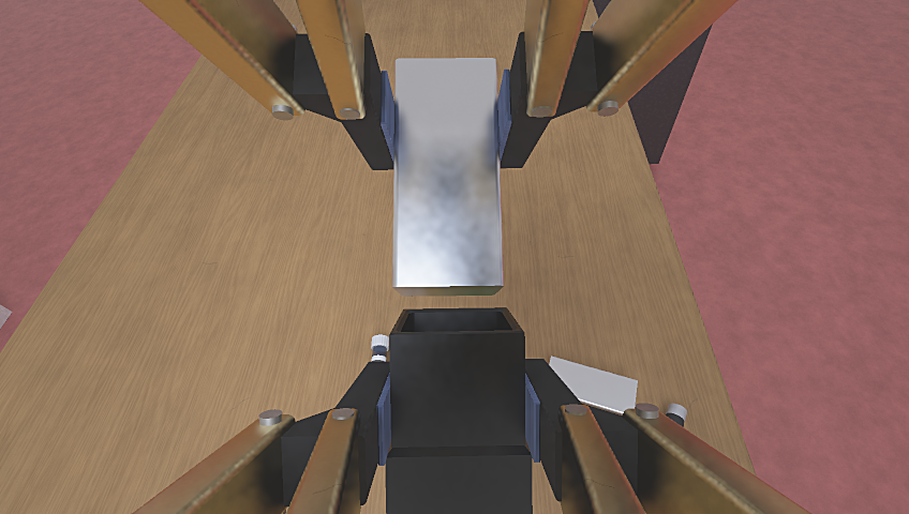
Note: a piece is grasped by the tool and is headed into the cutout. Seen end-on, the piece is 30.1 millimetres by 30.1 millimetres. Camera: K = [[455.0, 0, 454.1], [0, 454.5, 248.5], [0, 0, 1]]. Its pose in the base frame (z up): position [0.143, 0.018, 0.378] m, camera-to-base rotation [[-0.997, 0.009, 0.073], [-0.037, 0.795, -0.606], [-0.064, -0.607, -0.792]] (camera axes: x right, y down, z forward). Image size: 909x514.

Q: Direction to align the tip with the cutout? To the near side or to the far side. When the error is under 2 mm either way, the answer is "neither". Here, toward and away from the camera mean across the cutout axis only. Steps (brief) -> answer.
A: Tip at (448, 291), cutout at (456, 318)
Gap along the axis ≈ 8.2 mm
Pushed straight in, it lands at (448, 318)
Its miss has a component of 0.1 px to the near side
Scale that way ≈ 0.68 px/mm
Offset = 0.1 / 0.68 = 0.1 mm
Answer: neither
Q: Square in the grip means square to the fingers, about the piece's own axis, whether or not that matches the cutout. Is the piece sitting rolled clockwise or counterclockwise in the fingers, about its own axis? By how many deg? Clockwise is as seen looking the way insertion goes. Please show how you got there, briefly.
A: Across its tip, its midline runs from (397, 292) to (498, 290)
Square in the fingers, that would run from (397, 292) to (498, 290)
So it's rolled about 0°
Answer: 0°
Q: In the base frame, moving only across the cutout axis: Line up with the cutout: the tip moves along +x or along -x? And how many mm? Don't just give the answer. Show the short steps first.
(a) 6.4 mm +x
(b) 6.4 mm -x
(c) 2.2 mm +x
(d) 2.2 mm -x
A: Move right ≈ 2.2 mm, along [-1.00, -0.05, -0.06]
Move to the far side ≈ 0.1 mm, along [0.08, -0.64, -0.76]
x: 2.2 × -1.0 + 0.1 × 0.08 = -2.2 mm
Answer: d
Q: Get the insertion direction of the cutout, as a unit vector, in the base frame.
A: [0.00, 0.76, -0.65]
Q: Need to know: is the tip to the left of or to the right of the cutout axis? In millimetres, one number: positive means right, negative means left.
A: -2.2
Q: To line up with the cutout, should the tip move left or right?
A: Right
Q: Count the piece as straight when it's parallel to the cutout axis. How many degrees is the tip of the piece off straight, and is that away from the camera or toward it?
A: 14°, toward the camera
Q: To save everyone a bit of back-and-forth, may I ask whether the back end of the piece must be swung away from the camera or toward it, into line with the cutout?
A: Toward
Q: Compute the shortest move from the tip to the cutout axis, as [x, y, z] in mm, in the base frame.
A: [-2.2, -0.2, -0.2]
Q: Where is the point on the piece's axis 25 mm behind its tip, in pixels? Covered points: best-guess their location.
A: (447, 210)
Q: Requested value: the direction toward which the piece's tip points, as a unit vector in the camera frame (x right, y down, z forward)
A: [0.01, 0.98, -0.19]
